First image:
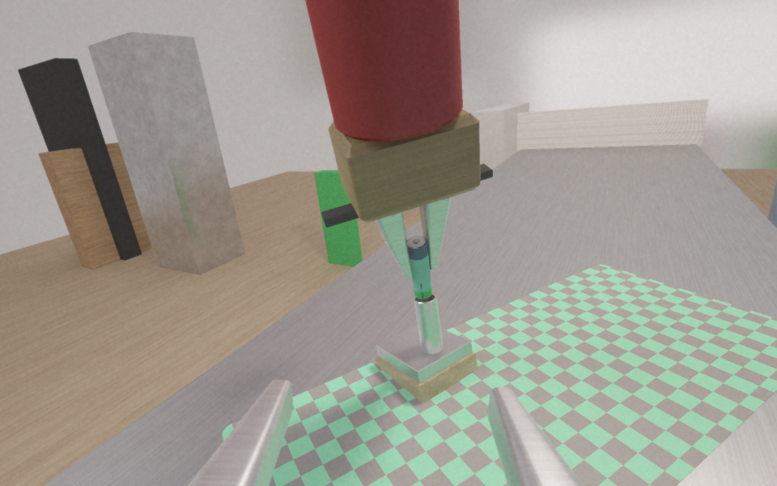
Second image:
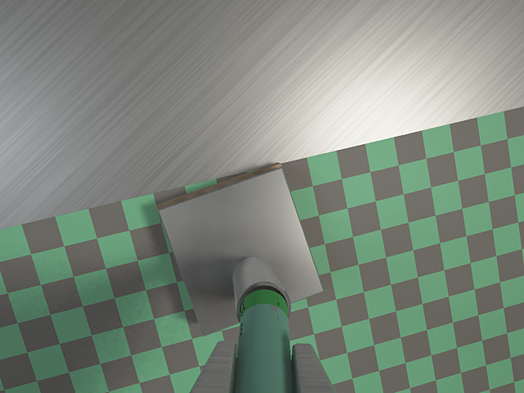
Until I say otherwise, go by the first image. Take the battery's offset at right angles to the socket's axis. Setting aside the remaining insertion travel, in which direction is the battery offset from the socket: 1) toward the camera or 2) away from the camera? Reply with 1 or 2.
2

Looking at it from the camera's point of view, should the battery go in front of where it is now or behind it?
front

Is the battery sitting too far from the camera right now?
Yes

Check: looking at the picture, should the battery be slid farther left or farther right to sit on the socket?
Farther right

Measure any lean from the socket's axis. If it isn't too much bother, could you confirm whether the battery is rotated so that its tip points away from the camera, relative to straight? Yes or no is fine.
Yes
